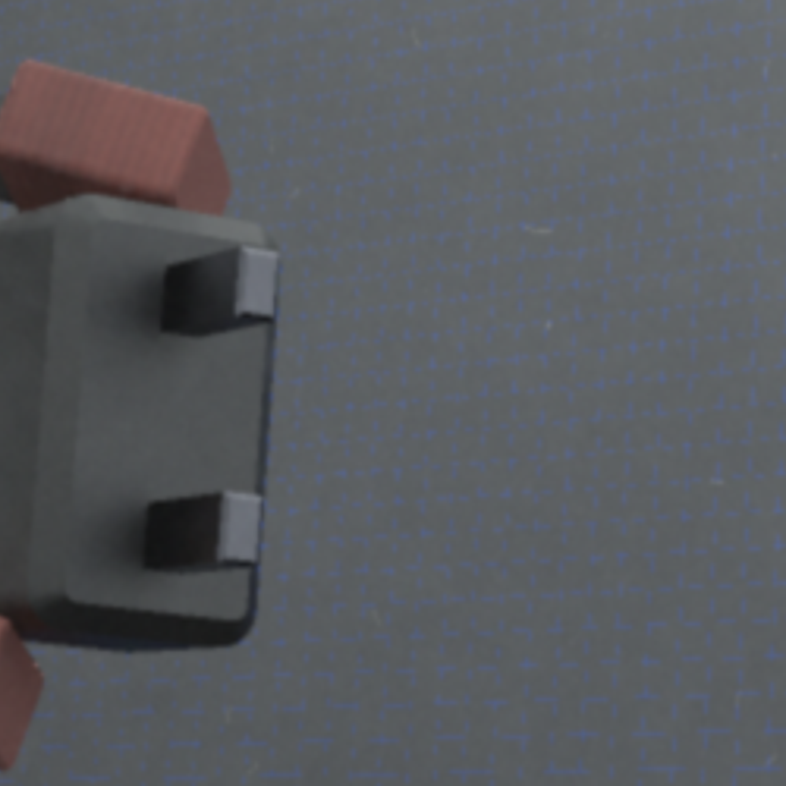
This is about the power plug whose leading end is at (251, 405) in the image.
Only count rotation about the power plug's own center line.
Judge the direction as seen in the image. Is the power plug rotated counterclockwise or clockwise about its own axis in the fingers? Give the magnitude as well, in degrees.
18° counterclockwise
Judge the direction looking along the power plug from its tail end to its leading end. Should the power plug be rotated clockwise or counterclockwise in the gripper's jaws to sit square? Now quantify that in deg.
18° counterclockwise
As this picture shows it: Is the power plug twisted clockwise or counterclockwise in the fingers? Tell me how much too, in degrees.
18° counterclockwise
